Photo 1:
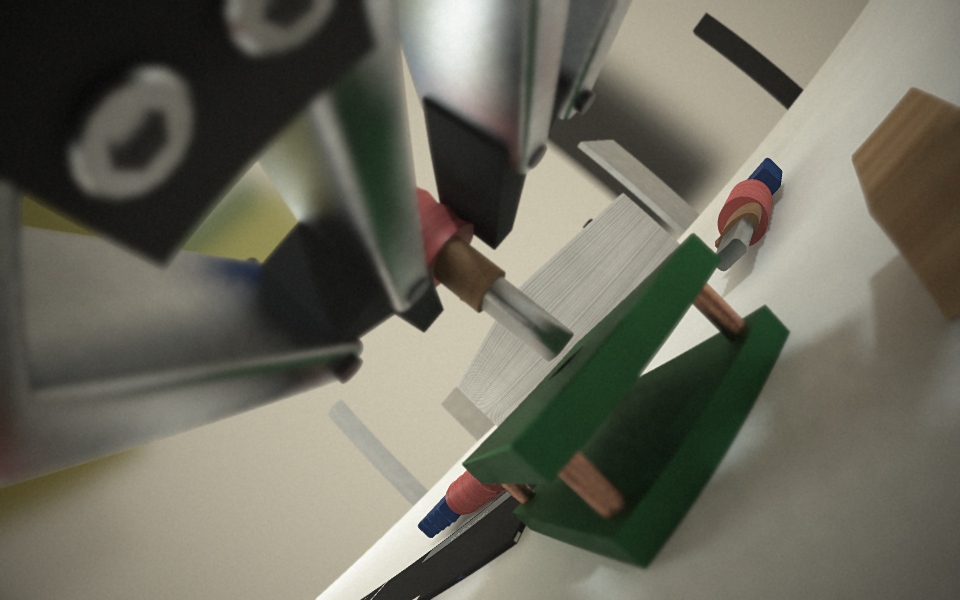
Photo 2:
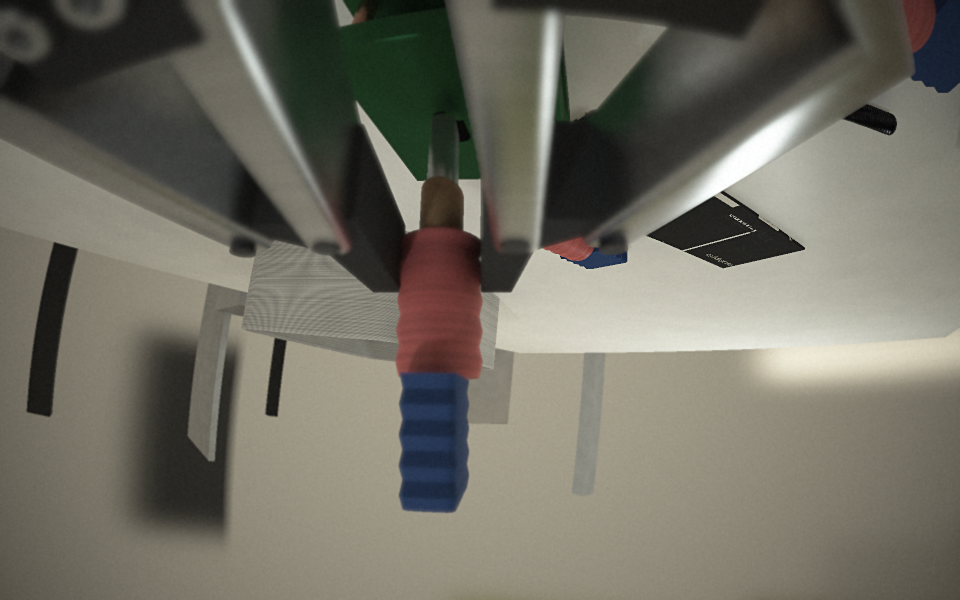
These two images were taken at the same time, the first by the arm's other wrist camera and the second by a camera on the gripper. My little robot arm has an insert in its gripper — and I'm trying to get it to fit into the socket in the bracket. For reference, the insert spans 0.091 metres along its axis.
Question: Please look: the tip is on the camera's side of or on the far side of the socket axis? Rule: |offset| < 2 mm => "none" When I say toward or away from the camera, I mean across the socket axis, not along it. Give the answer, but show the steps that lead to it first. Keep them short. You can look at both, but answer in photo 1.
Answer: Photo 1: tip at [561, 348], socket at [565, 364]
Photo 2: tip at [445, 128], socket at [452, 127]
Let g be the gap along the axis, d the offset away from photo 1's camera, and s the offset downward in photo 1
s ≈ -1.9 mm
In photo 1 it looks 3.1 mm out along the axis: 1.0 g + 0.05 d = 3.1
In photo 2 it looks 0.6 mm out along the axis: 0.84 g + 0.54 d + 0.03 s = 0.6
Solving: g = 3.3 mm, d = -3.9 mm
Answer: Camera's side

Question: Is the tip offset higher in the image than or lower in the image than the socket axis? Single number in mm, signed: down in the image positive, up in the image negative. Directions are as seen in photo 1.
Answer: -1.9

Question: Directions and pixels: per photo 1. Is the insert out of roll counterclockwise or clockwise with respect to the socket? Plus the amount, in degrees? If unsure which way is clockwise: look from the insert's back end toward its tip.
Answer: Clockwise, 9°

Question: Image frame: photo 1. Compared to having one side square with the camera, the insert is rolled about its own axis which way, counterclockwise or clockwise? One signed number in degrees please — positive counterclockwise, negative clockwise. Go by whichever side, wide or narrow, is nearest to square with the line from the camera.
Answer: 15

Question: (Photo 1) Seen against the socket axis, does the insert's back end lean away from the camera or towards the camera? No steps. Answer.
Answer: Towards
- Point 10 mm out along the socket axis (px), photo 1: [534, 334]
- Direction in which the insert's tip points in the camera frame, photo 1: [0.77, 0.62, -0.14]
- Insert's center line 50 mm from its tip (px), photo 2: [439, 314]
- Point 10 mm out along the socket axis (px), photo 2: [447, 157]
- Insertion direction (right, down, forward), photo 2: [0.10, -0.97, 0.20]
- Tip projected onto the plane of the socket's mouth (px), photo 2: [447, 118]
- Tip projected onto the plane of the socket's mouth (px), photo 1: [571, 358]
